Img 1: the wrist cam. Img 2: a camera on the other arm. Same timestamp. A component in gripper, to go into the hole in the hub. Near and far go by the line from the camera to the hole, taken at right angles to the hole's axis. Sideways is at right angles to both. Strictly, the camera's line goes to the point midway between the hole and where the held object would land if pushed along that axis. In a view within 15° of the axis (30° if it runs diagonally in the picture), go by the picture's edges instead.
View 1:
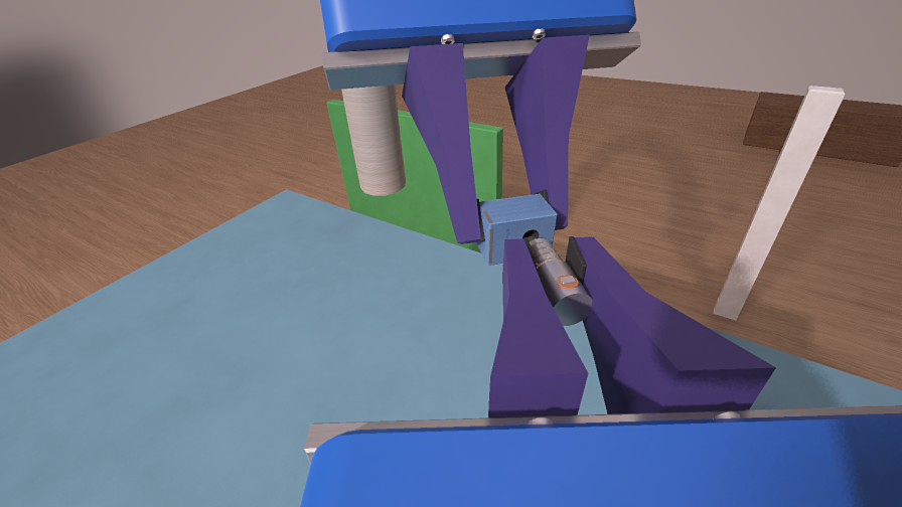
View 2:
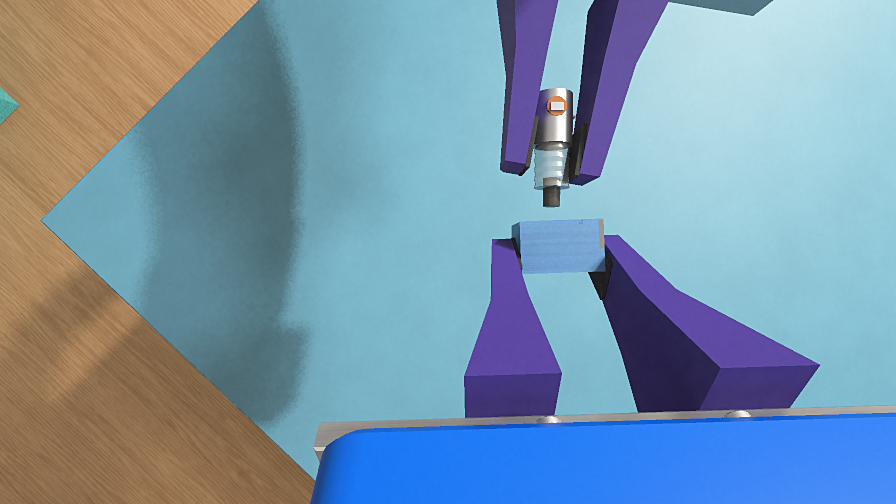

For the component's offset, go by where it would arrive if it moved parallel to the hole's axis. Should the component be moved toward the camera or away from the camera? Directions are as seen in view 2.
away from the camera
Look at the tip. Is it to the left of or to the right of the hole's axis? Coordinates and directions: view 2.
Right
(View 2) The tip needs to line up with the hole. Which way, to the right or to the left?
Left
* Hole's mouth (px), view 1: x=530, y=237
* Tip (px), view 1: x=531, y=242
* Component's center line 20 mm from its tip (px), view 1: x=552, y=277
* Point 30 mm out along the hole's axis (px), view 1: x=567, y=289
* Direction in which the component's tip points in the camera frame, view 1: [-0.19, -0.58, 0.80]
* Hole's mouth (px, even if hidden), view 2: x=544, y=222
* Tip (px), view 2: x=551, y=206
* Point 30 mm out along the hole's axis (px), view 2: x=541, y=129
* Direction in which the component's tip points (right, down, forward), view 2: [-0.01, 1.00, 0.00]
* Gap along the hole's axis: 4.8 mm
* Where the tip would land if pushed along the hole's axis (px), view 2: x=551, y=221
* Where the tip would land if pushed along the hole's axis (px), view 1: x=526, y=234
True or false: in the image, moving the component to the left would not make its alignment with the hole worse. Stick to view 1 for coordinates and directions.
False
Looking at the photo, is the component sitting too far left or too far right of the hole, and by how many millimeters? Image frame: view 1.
Too far left, 0.9 mm
